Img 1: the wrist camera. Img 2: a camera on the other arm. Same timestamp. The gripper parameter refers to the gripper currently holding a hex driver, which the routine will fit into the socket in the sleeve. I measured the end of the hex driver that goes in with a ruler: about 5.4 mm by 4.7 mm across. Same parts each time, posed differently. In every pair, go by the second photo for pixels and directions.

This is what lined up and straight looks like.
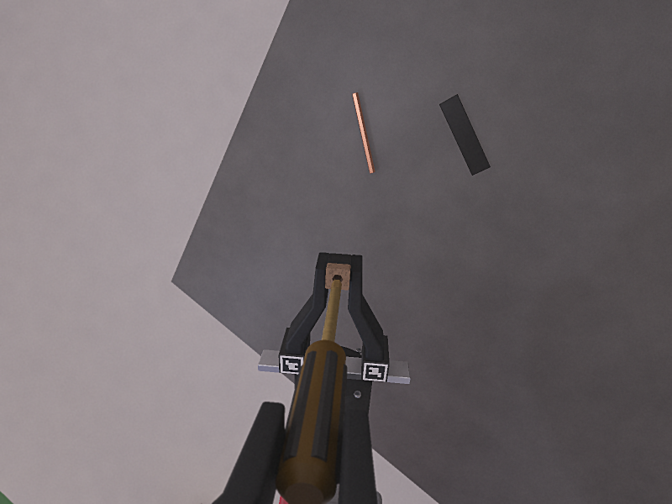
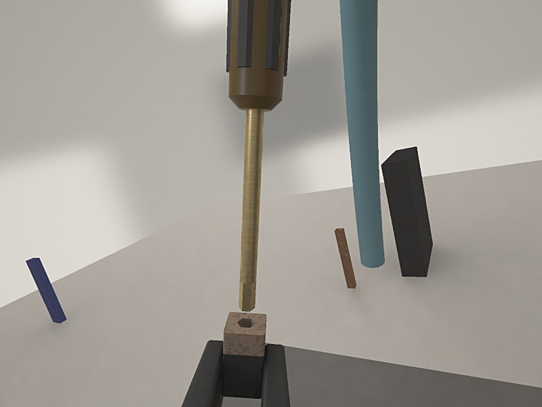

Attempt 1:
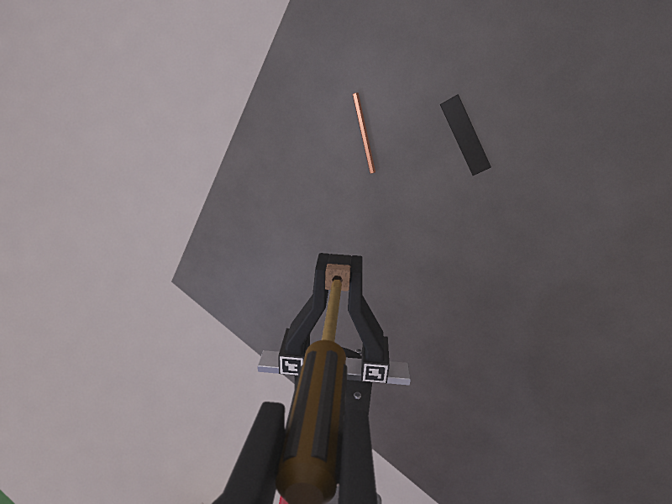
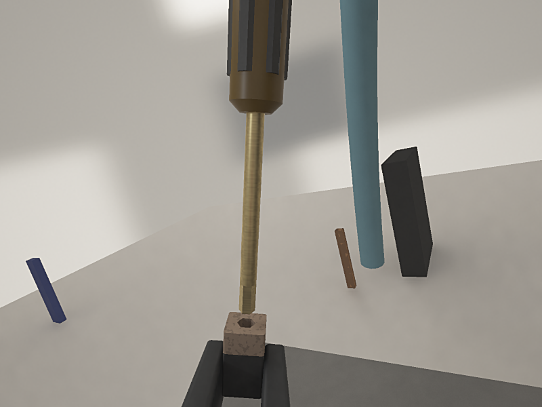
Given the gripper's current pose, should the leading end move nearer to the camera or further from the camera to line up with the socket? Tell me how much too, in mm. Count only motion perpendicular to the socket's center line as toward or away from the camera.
0.1 mm nearer
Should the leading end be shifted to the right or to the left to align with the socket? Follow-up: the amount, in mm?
0.1 mm left
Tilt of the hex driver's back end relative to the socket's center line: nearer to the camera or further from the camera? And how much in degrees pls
0.0°
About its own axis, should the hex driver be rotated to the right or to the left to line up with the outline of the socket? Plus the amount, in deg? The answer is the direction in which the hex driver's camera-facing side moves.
0.0°
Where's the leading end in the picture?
(246, 310)
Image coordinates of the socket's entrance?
(246, 322)
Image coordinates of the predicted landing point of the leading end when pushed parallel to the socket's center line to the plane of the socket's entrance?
(246, 322)
